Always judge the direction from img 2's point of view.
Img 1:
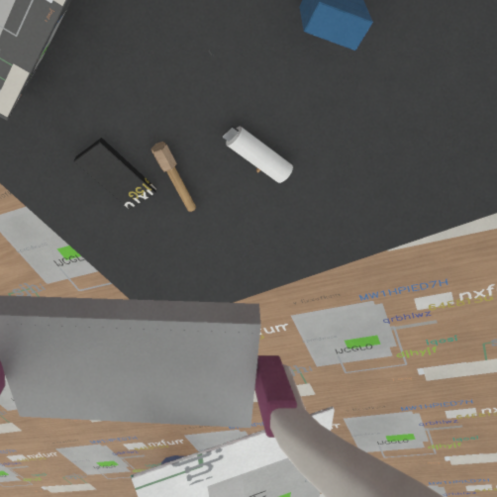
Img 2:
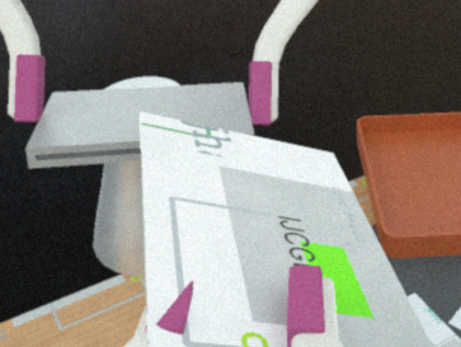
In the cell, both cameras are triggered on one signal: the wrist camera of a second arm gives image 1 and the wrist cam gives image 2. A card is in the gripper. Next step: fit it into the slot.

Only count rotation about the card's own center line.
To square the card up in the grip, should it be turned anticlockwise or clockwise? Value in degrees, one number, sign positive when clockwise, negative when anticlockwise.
-21
